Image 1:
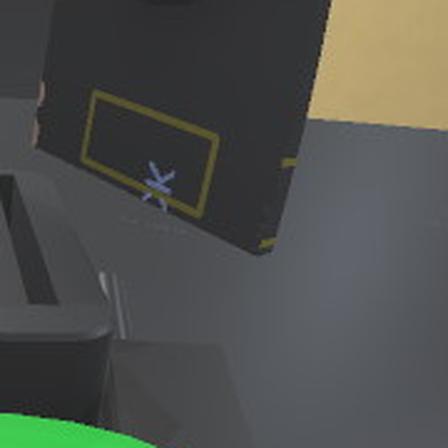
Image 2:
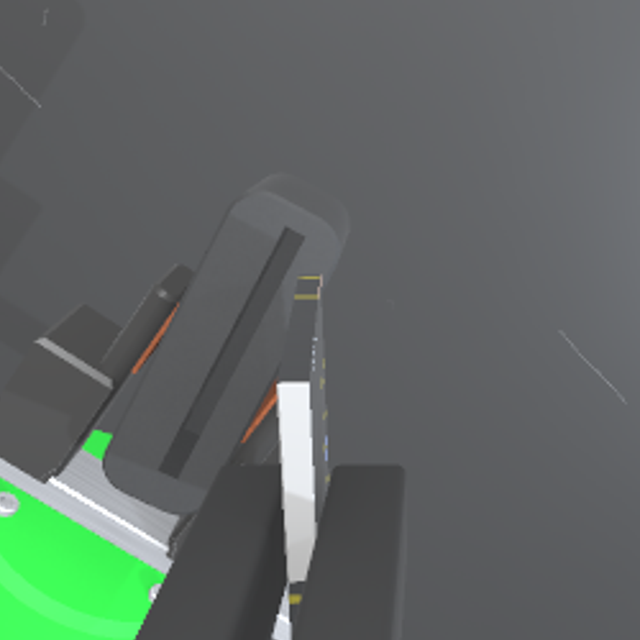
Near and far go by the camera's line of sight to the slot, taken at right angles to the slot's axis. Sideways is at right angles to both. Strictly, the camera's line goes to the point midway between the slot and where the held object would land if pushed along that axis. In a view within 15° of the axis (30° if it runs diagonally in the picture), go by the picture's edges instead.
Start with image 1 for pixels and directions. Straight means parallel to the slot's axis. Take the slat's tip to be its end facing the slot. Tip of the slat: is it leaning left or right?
Left.
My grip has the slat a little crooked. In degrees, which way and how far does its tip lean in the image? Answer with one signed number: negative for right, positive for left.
4.0°
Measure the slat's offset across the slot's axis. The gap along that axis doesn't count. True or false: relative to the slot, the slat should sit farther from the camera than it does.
False
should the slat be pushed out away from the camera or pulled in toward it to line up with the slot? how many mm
pulled in toward the camera, 3.7 mm
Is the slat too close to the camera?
No.
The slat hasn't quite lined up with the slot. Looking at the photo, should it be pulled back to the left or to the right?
It should be pulled back to the left.
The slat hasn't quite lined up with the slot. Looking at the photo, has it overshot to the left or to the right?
It has overshot to the right.
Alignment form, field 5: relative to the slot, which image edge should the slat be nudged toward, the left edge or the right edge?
Left edge
